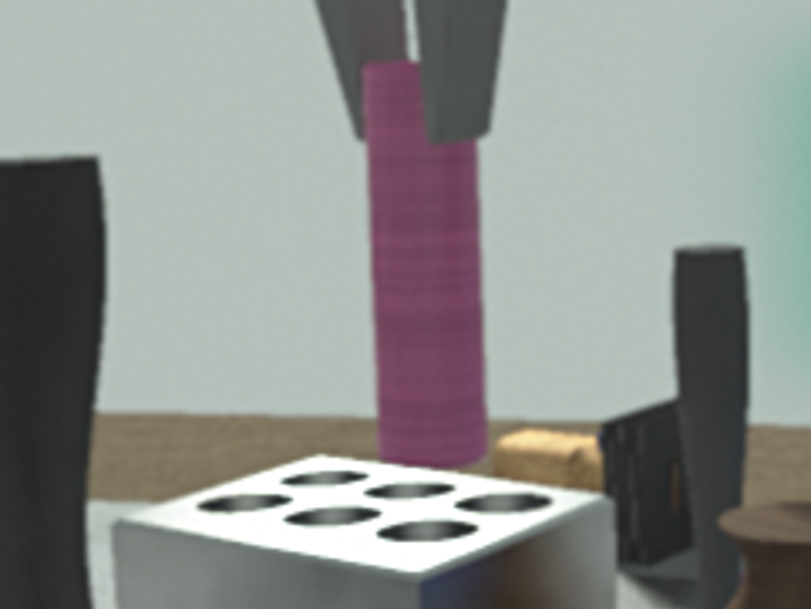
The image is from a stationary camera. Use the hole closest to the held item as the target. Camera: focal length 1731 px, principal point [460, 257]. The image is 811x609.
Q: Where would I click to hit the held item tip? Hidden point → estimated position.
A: [433, 459]
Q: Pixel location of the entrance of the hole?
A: [427, 530]
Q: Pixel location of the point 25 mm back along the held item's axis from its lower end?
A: [429, 355]
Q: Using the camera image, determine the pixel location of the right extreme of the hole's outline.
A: [483, 527]
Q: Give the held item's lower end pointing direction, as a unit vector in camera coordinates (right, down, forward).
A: [0.03, 0.99, 0.12]
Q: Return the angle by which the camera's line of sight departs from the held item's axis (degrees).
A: 76.6
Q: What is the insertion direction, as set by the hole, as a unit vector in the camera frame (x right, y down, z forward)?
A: [0.05, 0.99, 0.10]
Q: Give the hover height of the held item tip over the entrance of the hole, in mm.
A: 19
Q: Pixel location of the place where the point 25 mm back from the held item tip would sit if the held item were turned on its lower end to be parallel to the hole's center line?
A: [428, 354]
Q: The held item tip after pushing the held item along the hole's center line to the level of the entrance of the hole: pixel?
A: [437, 538]
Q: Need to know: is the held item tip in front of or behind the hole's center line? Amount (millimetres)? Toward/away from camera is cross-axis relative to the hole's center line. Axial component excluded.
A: Can't tell exactly from this view: probably between 14 mm in front and 1 mm in front. I'd look again from closer, or from another side.
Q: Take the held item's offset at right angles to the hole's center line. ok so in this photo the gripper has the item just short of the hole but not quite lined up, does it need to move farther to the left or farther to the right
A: farther to the left
